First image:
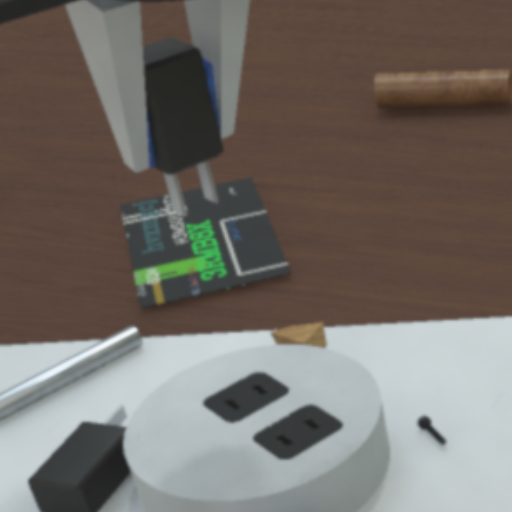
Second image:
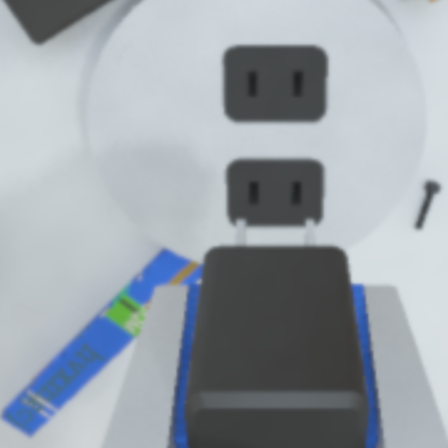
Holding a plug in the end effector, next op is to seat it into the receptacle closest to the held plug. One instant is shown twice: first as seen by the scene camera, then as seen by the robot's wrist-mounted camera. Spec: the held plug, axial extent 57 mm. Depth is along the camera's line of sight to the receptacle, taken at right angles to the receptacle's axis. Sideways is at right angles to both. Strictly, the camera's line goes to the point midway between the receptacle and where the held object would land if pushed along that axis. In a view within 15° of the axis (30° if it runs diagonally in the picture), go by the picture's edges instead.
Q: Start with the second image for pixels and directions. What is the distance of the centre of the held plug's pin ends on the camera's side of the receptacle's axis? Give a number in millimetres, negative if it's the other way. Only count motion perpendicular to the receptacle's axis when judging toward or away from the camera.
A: 0.2

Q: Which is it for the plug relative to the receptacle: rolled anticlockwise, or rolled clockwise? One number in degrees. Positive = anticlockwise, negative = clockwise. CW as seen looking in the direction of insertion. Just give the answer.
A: 0

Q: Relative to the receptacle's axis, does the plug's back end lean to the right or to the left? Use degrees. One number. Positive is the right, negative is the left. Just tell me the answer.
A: 0
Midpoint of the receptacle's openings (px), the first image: [246, 396]
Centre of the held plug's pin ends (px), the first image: [196, 206]
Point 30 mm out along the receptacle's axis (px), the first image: [229, 333]
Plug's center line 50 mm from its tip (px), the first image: [161, 71]
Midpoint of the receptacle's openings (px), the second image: [275, 84]
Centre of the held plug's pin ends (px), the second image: [275, 233]
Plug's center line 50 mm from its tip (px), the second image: [276, 417]
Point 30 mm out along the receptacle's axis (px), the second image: [275, 125]
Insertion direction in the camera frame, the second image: [0.00, -0.58, 0.81]
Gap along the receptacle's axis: 83.8 mm
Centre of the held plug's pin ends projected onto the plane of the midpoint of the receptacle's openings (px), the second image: [275, 84]
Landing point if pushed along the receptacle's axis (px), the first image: [246, 396]

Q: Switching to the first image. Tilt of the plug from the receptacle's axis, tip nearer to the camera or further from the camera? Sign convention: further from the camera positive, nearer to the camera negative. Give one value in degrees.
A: 0
